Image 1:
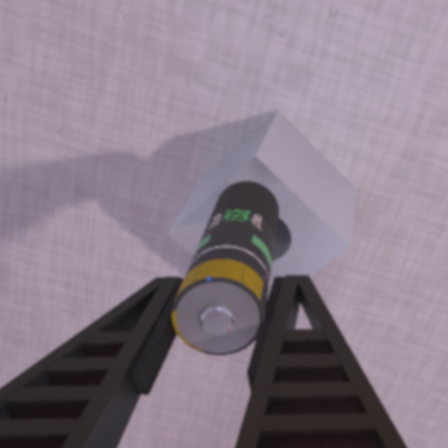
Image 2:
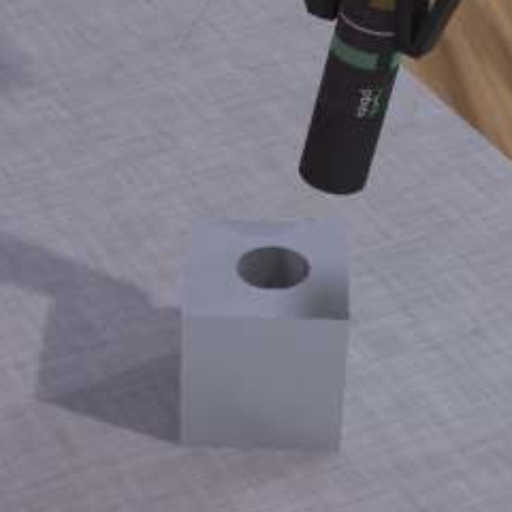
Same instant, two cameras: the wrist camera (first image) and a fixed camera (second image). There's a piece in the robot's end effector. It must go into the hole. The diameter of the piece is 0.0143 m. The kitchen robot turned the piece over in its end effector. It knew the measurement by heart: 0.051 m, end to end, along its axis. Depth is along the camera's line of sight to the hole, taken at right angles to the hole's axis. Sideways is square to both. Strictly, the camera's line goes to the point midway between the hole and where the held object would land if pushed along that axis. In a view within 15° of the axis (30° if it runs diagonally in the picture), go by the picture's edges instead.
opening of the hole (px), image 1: [262, 237]
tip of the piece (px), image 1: [248, 209]
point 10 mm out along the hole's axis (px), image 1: [255, 257]
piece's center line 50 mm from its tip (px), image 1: [218, 318]
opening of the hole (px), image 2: [272, 267]
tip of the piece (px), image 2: [331, 176]
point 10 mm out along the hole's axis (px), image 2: [274, 227]
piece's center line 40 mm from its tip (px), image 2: [378, 5]
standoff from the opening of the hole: 15.3 mm
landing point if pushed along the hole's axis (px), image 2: [328, 237]
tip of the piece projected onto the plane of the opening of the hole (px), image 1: [260, 181]

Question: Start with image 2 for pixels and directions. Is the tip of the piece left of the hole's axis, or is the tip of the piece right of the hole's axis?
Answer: right

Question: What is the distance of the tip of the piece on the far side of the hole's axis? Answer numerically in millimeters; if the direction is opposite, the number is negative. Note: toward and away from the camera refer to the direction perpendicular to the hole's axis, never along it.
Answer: 11.8

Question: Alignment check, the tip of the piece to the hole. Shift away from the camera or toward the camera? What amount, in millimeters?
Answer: toward, 11.8 mm

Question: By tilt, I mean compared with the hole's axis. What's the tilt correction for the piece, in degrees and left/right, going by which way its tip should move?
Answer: 10° right

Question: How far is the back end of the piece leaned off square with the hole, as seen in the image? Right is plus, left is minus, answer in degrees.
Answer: 10°

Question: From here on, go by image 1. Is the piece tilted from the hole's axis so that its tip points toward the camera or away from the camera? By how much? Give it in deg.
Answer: away, 10°
